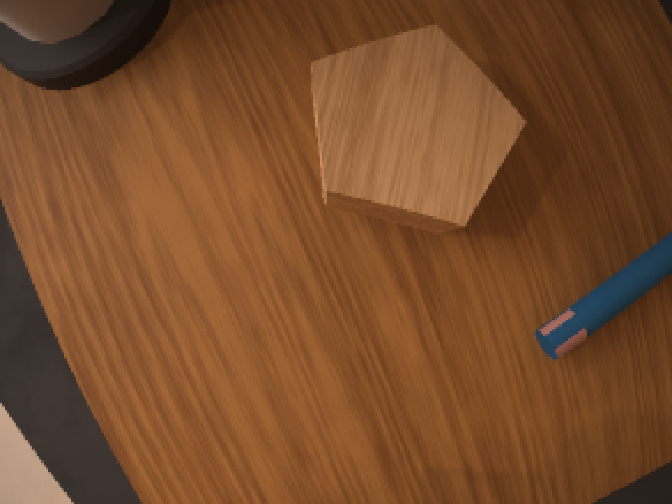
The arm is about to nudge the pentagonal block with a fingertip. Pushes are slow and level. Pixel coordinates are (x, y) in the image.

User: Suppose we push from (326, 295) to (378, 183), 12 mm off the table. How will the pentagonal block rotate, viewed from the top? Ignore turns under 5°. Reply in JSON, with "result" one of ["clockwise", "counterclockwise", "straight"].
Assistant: {"result": "straight"}
